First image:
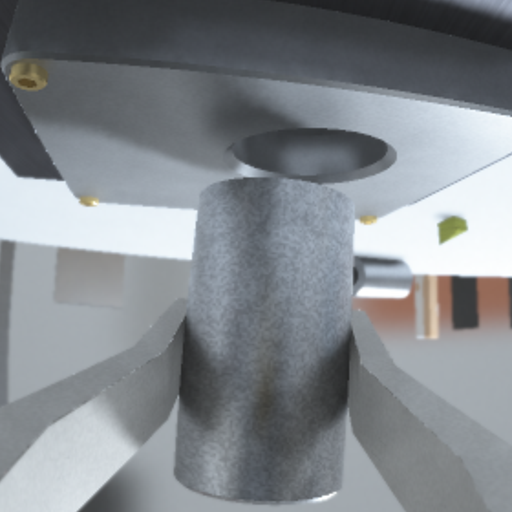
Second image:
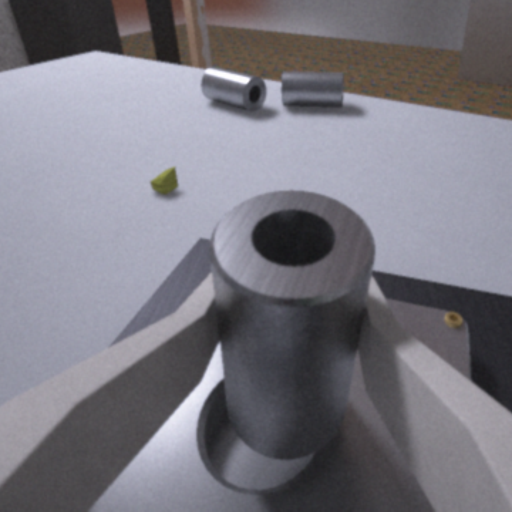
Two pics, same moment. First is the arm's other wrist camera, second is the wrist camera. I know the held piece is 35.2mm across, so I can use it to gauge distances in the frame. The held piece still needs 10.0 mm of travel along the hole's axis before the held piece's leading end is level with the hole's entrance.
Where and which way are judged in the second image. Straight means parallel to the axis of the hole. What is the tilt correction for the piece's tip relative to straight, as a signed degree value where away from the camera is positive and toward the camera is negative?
-5°

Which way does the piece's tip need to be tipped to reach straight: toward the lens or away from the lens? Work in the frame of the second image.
Toward the lens, by 5°.

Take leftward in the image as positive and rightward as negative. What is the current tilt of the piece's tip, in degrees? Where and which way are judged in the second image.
2°

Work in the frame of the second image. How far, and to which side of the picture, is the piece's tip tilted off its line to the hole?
2° to the left

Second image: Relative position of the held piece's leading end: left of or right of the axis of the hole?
Right

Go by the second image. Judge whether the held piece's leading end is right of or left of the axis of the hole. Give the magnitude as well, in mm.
7.7 mm right
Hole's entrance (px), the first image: (310, 160)
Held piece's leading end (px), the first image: (276, 205)
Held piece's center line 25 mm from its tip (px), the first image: (268, 316)
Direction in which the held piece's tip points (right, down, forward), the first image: [0.06, -0.94, 0.35]
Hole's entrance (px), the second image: (263, 418)
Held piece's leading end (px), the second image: (287, 392)
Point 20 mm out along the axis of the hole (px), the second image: (259, 376)
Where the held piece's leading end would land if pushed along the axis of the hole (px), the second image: (288, 412)
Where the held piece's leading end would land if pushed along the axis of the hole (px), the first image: (277, 163)

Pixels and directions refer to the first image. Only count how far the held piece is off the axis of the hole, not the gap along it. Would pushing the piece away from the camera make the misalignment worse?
Yes
